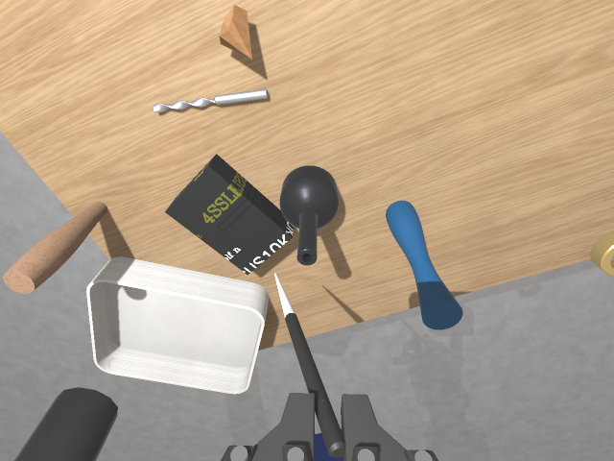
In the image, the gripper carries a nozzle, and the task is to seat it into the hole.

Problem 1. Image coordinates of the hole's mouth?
[307, 257]

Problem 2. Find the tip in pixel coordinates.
[275, 273]

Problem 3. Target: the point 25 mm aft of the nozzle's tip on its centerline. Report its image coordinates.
[282, 293]

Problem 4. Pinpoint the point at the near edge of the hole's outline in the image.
[307, 253]

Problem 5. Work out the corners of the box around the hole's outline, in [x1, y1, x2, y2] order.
[301, 253, 312, 262]

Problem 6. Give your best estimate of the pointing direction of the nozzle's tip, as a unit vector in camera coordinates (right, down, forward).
[-0.23, -0.30, 0.93]

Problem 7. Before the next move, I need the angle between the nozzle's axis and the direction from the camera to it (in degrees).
26.0

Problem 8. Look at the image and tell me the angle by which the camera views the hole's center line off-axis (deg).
35.7

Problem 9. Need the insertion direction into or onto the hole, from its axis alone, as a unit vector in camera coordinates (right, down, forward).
[0.02, -0.52, 0.85]

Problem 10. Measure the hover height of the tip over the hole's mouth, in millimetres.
4

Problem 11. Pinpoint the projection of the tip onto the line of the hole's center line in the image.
[306, 262]

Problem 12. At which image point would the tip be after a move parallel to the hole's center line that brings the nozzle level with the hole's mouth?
[276, 269]

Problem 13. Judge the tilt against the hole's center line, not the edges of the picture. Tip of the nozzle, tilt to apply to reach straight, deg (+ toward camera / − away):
14.7°

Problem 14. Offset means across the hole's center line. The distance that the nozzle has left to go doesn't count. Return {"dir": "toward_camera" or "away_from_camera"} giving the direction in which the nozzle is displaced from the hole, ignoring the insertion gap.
{"dir": "away_from_camera"}

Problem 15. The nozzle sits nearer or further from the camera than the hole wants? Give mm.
Further, 10 mm.

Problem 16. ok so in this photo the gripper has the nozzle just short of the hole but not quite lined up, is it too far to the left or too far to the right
too far to the left

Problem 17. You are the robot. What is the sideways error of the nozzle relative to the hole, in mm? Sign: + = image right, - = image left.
-18 mm

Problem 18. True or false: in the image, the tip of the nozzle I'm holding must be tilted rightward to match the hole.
True

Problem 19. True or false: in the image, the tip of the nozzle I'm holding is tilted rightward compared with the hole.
False

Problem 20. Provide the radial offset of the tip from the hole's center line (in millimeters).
20
